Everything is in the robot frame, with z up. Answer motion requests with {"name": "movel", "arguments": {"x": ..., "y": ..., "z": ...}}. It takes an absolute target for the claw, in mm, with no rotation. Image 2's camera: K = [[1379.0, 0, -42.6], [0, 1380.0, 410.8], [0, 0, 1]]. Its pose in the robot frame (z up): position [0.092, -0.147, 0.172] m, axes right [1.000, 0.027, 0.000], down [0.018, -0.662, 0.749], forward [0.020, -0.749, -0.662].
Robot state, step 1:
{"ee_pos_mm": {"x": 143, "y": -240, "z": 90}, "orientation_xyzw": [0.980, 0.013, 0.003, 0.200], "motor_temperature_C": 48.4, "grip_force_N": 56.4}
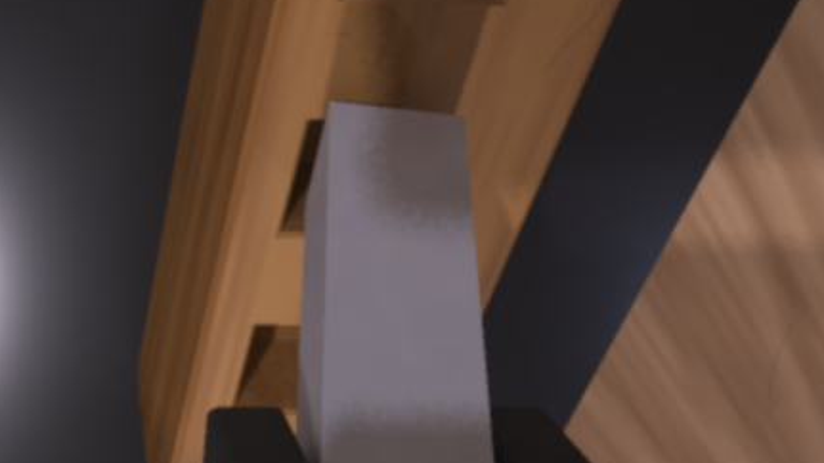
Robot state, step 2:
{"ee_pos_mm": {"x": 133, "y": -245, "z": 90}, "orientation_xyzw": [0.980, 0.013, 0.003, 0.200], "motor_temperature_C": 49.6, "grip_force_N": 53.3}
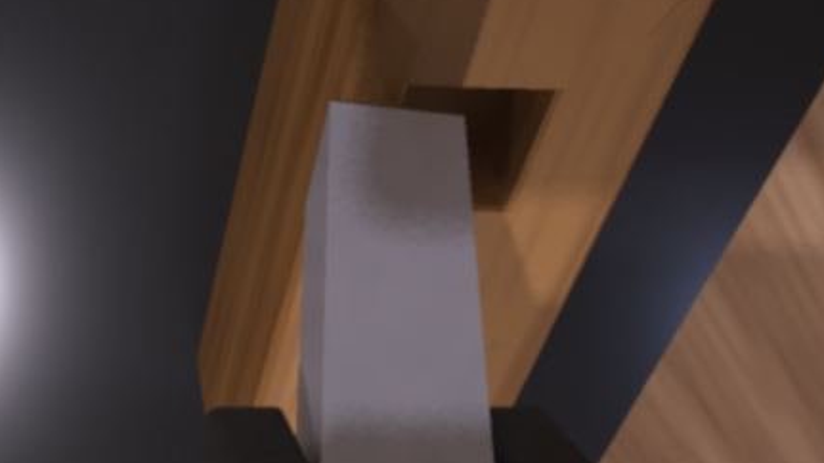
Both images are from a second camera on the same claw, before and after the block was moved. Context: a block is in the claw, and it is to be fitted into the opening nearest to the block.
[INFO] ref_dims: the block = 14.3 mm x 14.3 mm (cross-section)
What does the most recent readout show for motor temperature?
49.6 C

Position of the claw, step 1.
{"x": 143, "y": -240, "z": 90}
